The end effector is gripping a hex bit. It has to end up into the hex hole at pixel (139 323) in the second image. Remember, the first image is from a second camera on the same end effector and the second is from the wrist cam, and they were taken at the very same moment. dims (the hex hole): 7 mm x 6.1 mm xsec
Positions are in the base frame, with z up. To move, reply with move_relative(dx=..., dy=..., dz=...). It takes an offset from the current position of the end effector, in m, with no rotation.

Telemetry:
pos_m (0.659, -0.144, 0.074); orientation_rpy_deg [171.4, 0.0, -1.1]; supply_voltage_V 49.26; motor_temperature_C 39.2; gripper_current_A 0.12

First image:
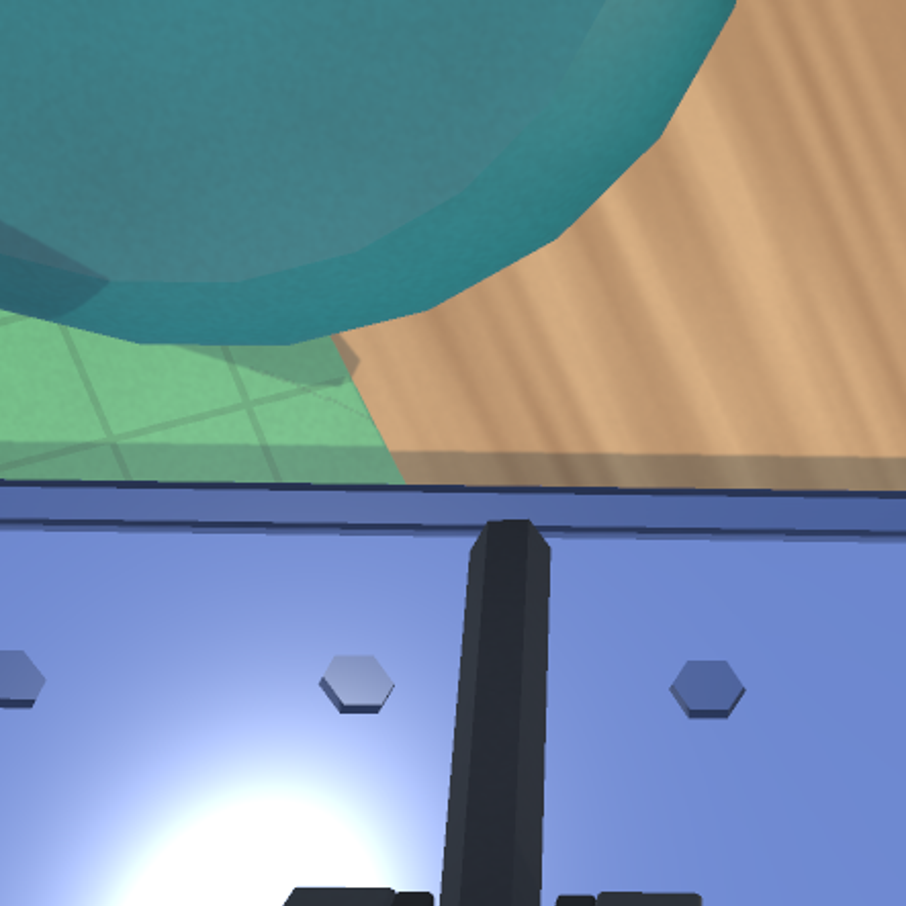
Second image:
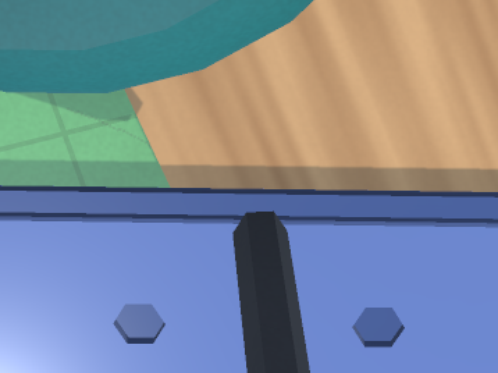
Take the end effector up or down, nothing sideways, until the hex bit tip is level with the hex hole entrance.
move_relative(dx=0.000, dy=0.000, dz=-0.011)

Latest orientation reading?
[171.4, 0.0, -1.1]

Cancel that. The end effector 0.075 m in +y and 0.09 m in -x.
move_relative(dx=-0.090, dy=0.075, dz=0.000)
